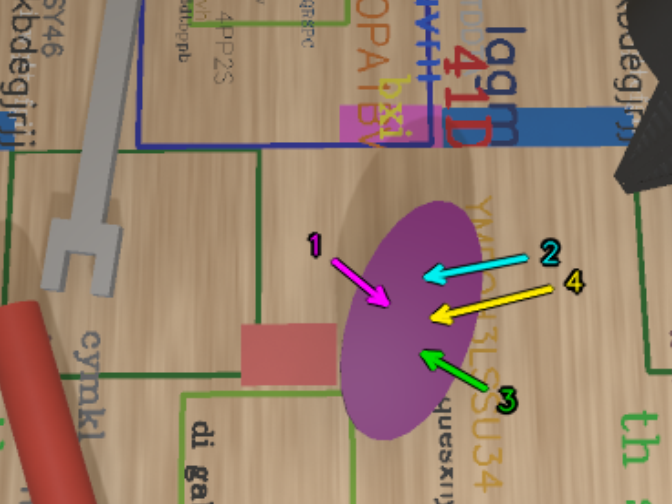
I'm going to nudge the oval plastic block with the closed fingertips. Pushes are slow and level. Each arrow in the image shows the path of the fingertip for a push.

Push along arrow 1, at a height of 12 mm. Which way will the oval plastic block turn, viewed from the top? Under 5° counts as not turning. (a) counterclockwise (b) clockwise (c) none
c
